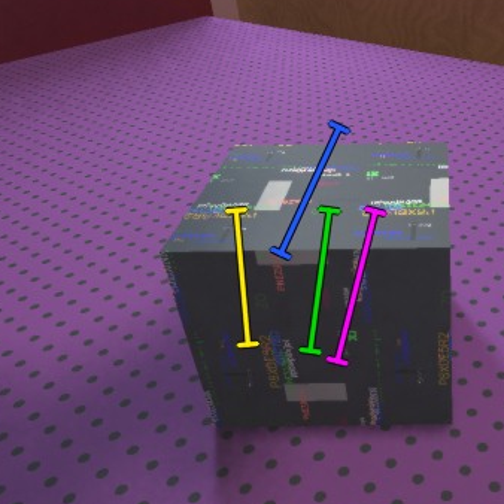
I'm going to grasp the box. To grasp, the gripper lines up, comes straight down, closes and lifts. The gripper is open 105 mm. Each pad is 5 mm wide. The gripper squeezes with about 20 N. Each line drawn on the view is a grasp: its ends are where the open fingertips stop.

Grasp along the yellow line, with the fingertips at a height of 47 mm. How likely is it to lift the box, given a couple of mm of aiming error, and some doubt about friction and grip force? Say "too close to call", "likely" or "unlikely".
unlikely
